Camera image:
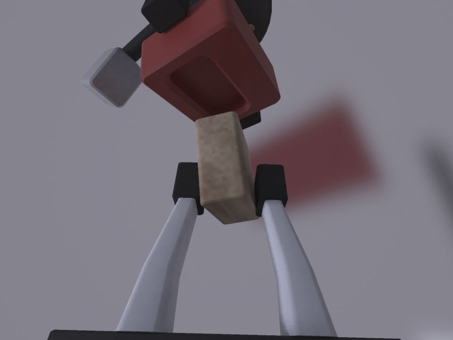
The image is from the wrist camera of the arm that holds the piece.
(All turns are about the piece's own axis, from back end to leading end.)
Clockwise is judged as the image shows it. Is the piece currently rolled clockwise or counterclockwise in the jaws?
Counterclockwise
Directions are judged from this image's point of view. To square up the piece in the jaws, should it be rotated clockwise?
Yes
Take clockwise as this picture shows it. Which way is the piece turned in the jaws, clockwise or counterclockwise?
Counterclockwise
